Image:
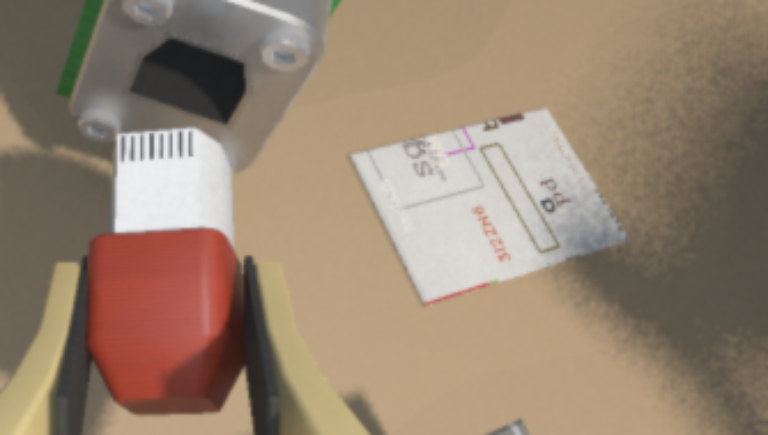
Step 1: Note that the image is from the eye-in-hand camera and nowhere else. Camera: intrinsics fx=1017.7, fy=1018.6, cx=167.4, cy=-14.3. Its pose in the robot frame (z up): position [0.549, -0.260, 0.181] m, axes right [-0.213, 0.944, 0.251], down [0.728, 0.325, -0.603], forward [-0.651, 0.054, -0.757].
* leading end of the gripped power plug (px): [168, 151]
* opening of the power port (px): [192, 80]
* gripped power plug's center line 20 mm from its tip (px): [168, 302]
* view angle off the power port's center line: 54.1 degrees
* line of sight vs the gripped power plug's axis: 68.2 degrees
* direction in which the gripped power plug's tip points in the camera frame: [0.00, -0.86, 0.52]
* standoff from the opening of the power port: 11.3 mm
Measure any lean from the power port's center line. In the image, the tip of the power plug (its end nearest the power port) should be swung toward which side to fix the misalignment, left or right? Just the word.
right
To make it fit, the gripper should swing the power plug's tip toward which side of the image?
Right
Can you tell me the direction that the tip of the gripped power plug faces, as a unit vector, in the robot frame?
[-0.96, -0.25, 0.13]
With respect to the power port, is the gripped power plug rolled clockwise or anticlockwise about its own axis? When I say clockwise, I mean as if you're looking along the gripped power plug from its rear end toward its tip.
anticlockwise
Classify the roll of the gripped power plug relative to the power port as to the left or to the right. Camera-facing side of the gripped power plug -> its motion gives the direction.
left
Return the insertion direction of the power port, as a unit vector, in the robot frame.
[-1.00, 0.00, 0.00]
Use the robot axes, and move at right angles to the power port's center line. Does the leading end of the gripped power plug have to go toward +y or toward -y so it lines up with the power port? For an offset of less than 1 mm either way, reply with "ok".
ok
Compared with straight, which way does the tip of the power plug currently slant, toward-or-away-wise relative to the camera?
Toward the camera
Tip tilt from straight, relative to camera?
9.3° toward the camera.
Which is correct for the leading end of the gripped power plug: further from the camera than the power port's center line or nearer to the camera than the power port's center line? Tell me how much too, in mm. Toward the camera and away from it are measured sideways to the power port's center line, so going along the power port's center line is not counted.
1.5 mm further
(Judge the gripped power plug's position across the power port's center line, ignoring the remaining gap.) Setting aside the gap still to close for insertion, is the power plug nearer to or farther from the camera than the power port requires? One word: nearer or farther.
farther
